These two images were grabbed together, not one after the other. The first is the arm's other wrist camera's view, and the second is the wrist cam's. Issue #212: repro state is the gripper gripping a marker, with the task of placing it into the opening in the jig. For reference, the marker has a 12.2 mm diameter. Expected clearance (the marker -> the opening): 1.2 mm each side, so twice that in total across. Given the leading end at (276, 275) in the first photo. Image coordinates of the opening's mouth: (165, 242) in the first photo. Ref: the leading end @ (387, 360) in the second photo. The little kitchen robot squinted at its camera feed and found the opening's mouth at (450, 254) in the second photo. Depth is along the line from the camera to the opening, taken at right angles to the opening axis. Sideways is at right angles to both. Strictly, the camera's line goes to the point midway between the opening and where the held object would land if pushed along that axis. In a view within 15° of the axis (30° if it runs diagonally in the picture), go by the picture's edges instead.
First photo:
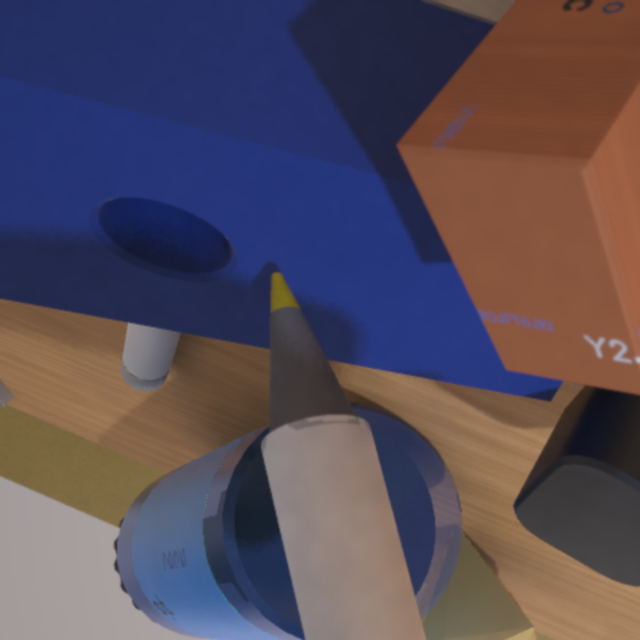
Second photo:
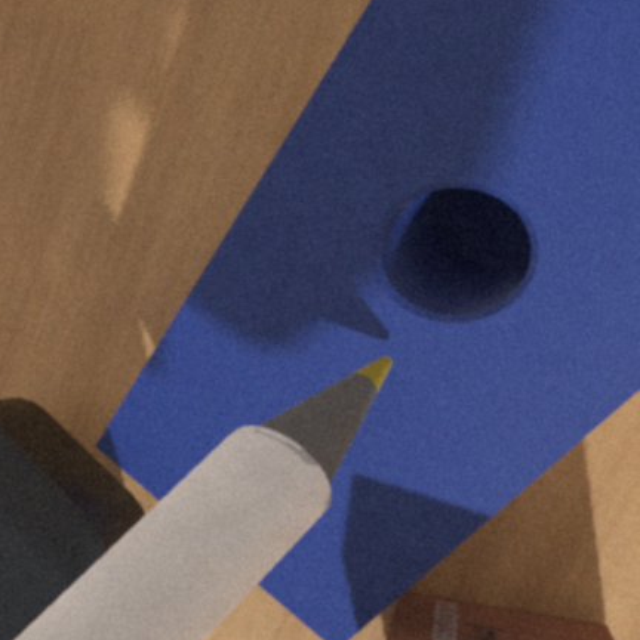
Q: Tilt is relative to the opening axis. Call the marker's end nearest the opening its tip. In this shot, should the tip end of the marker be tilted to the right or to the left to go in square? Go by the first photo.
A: It should be tilted to the right.
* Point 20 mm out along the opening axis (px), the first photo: (125, 386)
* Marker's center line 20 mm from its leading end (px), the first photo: (313, 421)
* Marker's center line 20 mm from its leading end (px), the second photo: (287, 460)
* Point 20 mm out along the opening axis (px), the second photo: (389, 304)
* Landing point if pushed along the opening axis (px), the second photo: (395, 352)
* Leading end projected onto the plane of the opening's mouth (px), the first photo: (280, 256)
